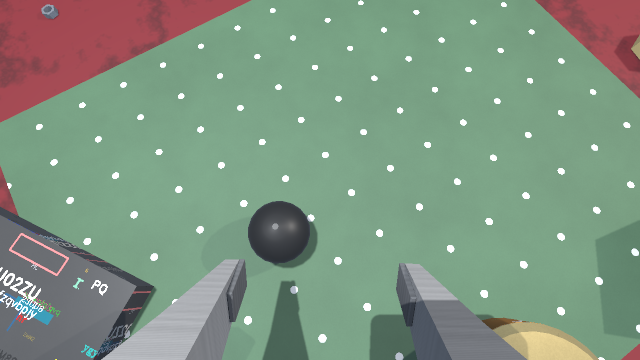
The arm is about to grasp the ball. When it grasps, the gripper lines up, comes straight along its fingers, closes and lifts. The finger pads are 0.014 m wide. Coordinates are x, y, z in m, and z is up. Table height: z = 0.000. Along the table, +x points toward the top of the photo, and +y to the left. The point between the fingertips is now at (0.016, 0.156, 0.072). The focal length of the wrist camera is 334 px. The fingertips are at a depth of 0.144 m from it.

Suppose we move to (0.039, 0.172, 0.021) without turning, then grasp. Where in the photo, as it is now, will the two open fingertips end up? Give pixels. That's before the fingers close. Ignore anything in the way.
(241, 236) and (350, 239)

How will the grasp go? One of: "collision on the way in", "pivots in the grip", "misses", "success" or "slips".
success

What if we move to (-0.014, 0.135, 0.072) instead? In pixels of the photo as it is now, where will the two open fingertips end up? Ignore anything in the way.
(293, 348) and (454, 352)

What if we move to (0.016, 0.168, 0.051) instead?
(232, 274) and (364, 277)

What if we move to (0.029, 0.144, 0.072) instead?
(277, 241) and (424, 245)

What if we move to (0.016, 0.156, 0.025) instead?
(264, 275) and (379, 278)
